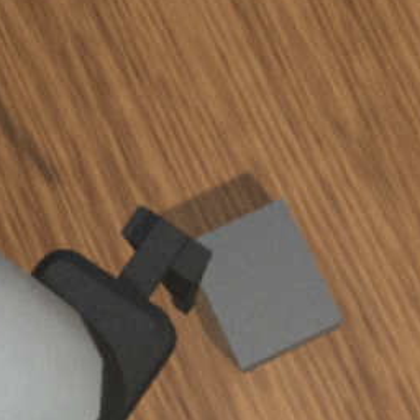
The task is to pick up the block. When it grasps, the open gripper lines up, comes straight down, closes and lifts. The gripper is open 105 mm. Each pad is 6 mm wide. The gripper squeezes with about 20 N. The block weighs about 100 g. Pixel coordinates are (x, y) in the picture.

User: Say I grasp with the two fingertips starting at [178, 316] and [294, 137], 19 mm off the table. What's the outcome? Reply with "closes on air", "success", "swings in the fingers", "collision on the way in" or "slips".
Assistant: slips
